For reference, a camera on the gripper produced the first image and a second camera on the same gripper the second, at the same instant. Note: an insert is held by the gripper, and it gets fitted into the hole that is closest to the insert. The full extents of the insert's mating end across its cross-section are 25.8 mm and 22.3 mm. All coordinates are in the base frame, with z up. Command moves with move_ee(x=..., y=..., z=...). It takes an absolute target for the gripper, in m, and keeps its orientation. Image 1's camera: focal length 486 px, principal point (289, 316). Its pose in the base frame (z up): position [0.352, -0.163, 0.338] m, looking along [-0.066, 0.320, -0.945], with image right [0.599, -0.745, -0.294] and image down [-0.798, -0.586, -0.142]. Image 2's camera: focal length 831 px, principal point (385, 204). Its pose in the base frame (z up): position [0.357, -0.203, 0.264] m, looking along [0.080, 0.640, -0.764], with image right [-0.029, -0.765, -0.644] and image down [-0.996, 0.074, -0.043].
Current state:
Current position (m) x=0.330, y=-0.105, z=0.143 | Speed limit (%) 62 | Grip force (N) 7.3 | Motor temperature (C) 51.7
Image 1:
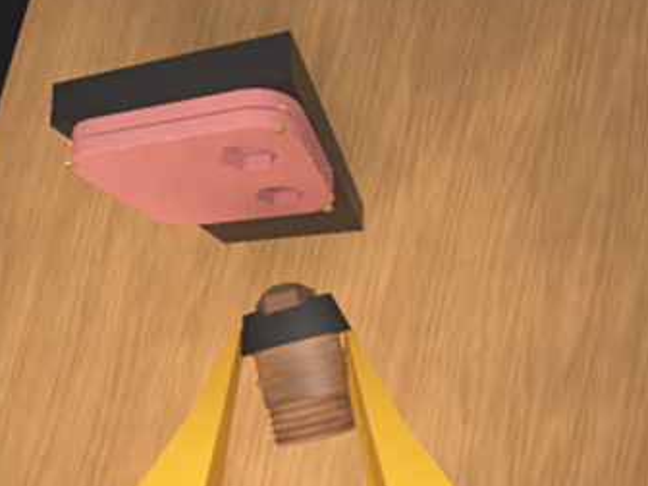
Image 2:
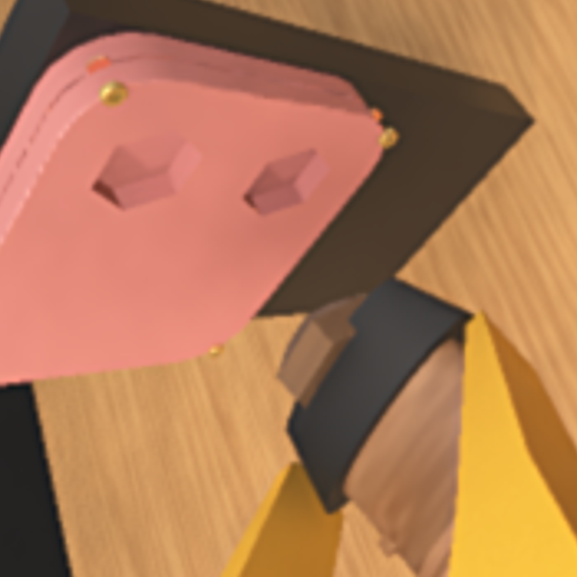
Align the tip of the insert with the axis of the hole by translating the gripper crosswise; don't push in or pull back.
move_ee(x=0.322, y=-0.095, z=0.150)
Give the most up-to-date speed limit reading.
62%
